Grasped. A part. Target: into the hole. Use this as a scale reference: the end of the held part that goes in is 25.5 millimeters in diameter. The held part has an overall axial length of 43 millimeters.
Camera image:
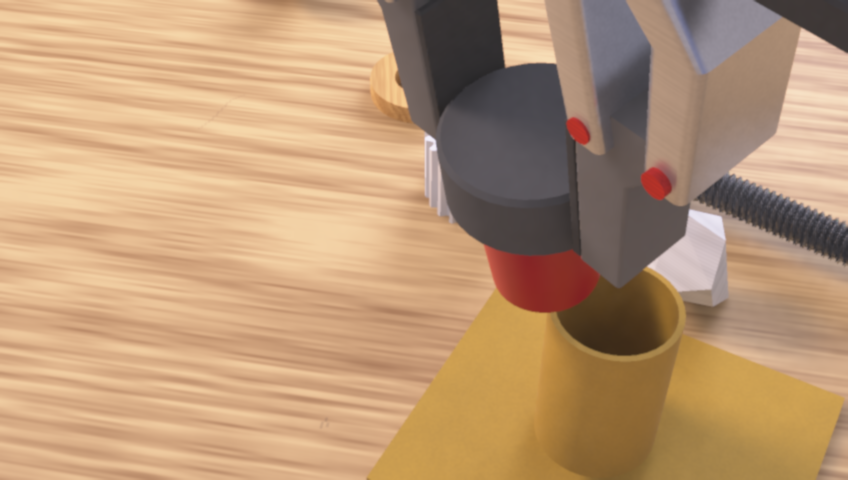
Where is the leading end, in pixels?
[546, 268]
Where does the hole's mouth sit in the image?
[616, 307]
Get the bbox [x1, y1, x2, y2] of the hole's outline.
[555, 263, 679, 355]
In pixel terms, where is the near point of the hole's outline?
[611, 354]
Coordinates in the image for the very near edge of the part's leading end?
[538, 312]
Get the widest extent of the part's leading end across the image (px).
108
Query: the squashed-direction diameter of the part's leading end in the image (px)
86
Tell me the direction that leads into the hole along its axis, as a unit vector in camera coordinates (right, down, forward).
[0.00, 0.70, 0.72]
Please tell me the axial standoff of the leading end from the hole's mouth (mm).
9.7
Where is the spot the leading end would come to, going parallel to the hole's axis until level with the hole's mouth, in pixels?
[542, 298]
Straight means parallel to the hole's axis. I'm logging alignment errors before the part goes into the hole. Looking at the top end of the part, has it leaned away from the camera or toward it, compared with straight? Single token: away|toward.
toward
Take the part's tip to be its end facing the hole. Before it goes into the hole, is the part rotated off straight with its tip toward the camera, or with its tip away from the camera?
It's rotated with its tip away from the camera.
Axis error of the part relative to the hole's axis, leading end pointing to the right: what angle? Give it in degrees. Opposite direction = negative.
7
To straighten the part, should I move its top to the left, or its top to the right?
Top to the right
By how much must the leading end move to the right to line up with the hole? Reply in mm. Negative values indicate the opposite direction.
15.9
